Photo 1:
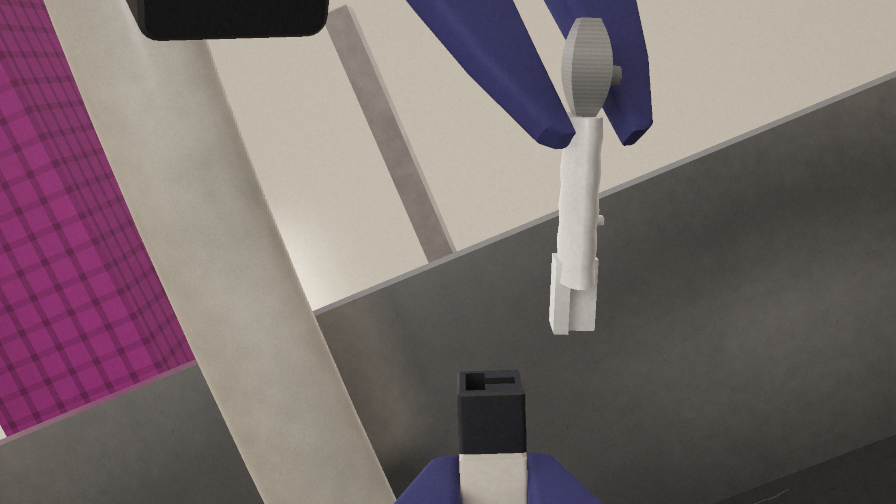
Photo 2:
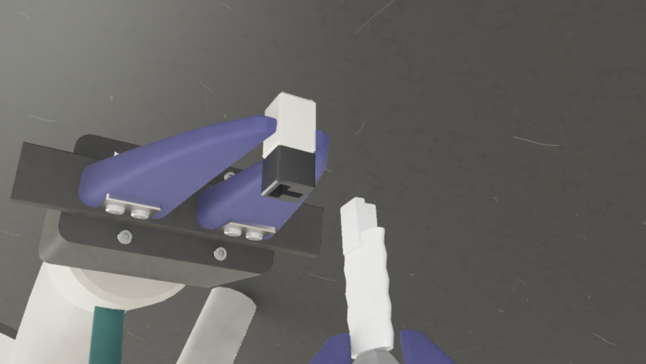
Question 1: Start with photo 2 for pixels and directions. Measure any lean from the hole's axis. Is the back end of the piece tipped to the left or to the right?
right

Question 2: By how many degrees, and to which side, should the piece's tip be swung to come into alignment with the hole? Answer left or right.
3.1 degrees, right

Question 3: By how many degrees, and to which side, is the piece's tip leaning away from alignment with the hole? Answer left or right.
3.1 degrees, left

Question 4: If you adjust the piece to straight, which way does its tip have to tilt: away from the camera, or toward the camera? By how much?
Away from the camera, 1.6 degrees

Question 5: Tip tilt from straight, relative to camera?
1.6° toward the camera.

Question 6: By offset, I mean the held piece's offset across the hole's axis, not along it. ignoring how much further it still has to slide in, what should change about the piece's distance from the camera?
make it farther

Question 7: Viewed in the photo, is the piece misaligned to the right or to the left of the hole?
Right
